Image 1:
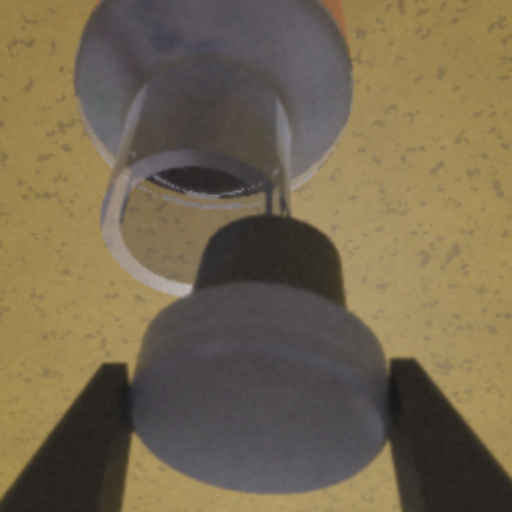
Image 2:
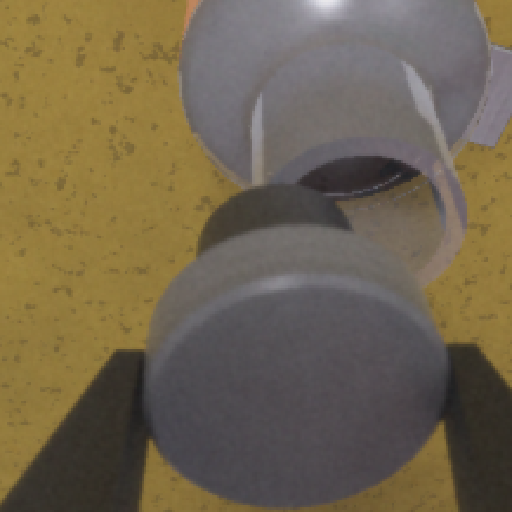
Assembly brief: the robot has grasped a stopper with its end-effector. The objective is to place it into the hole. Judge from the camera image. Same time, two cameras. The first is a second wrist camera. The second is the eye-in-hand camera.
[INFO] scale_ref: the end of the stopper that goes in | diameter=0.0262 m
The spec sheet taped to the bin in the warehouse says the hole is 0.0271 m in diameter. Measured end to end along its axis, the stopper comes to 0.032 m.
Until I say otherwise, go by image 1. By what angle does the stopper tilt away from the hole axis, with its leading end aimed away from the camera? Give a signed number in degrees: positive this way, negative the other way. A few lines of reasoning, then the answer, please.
If it were straight, the stopper would be seen about 42° from end-on
It's seen about 46° from end-on
Its rear end leans 46 - 42 = 4° farther from the camera, so its leading end points closer to the camera
Final answer: -4

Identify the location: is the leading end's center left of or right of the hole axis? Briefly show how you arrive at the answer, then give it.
Leading end at (271, 265), hole at (196, 229)
Gap along the axis ≈ 7.5 mm
Pushed straight in, it lands at (271, 237)
Its miss has a component of 76.3 px right
Scale that way ≈ 5.65 px/mm
Offset = 76.3 / 5.65 = 13.5 mm
Final answer: Right

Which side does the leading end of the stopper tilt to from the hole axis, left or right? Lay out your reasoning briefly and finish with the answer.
Leading end at (271, 265)
30 mm back along its center line: (257, 421)
If it were straight, that would be at (271, 412)
The difference has a component of 13.0 px left
At about 7.21 px/mm, that's 13.0 / 7.21 = 1.8 mm
Its rear end leans asin(1.8 / 30) = 3° that way, so its leading end points right
Final answer: Right
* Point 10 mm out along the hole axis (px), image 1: (191, 267)
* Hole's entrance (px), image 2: (360, 227)
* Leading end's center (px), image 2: (276, 251)
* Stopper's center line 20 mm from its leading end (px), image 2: (290, 340)
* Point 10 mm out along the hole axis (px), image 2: (367, 268)
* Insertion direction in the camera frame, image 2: [-0.03, -0.53, 0.85]
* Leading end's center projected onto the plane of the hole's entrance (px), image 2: (275, 221)

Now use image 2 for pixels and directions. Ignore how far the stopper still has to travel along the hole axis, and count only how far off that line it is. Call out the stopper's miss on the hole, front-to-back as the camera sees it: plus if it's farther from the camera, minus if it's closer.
-3.0 mm

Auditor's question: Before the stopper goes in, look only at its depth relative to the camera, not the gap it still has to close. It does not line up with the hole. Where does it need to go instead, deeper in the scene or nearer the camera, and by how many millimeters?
Deeper in the scene, 3.0 mm
